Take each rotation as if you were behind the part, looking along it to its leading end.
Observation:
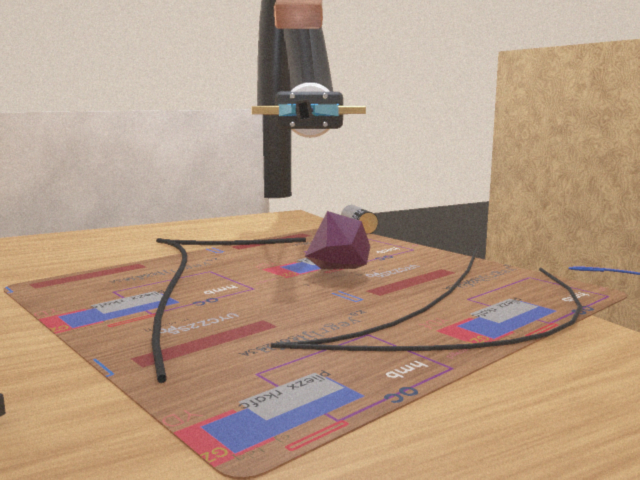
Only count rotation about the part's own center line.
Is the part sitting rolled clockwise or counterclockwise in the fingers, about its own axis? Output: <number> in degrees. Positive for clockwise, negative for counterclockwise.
9
